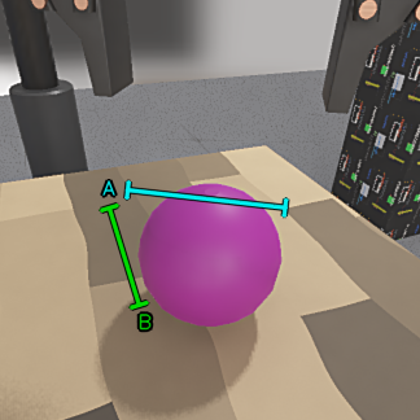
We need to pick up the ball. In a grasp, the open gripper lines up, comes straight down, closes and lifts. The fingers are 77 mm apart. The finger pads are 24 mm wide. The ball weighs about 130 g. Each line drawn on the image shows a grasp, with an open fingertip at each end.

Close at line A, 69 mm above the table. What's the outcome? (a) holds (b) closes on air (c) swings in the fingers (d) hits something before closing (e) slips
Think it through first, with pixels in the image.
Open fingertips: [127, 190] and [285, 207]
Way in: clear.
The fingers overlap it by 5 mm from their tips.
They meet a corner or a slope.
That's too steep for friction to hold.
Answer: e
